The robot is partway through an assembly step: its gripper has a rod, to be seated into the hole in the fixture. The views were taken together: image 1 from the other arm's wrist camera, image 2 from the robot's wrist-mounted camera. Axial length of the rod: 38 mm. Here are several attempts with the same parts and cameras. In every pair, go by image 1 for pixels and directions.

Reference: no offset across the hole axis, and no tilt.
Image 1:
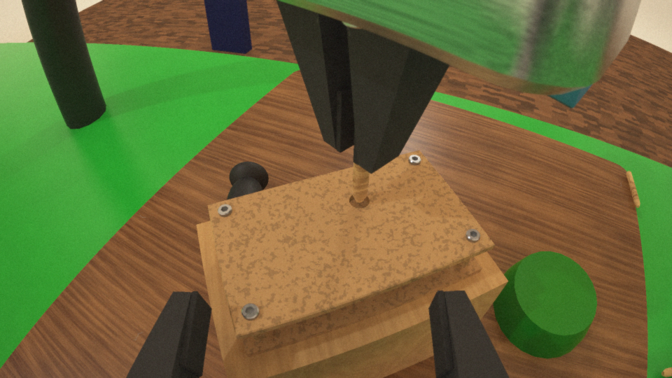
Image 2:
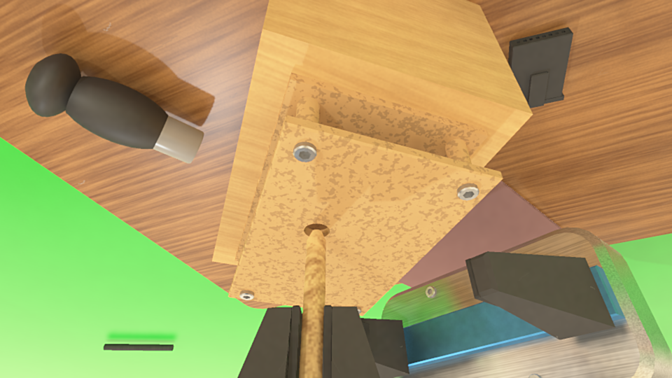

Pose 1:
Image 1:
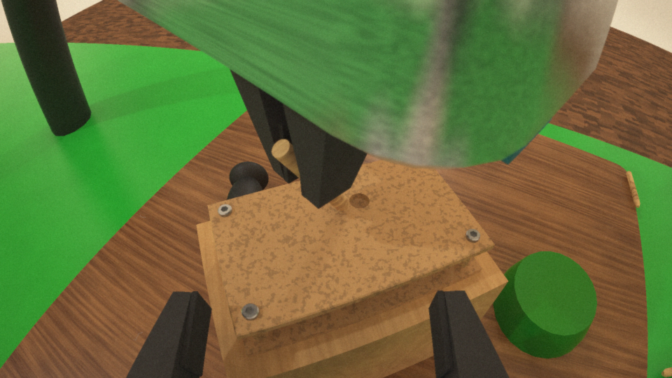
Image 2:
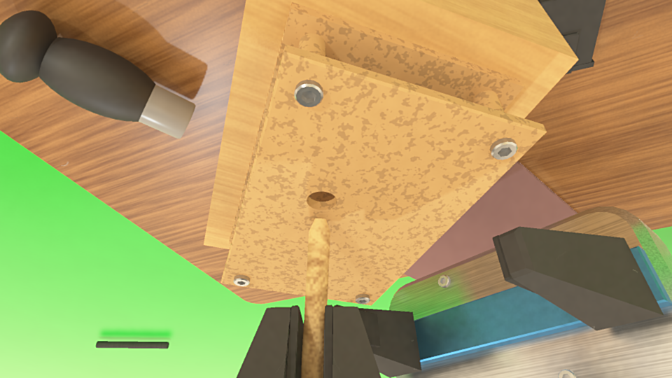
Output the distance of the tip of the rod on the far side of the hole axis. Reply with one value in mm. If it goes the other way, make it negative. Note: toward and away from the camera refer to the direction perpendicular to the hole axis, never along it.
-3.6
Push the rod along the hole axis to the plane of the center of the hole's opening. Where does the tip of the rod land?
(345, 208)
